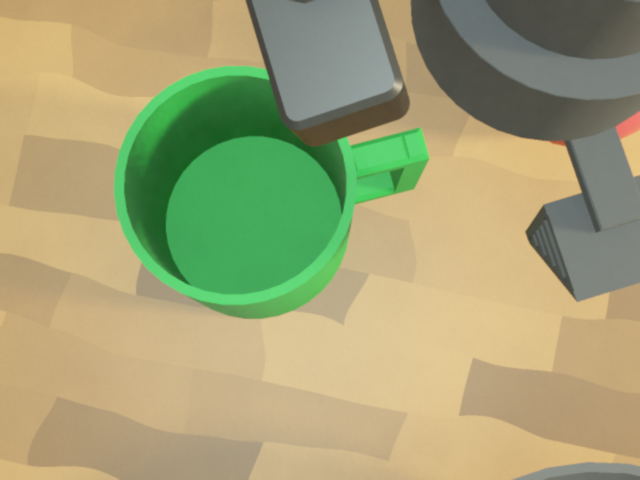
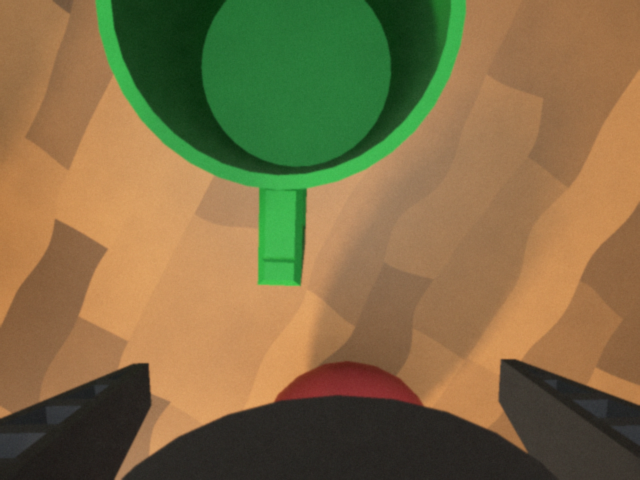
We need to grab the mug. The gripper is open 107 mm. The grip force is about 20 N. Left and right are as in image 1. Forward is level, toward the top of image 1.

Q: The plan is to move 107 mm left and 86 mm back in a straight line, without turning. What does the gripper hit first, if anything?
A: The mug
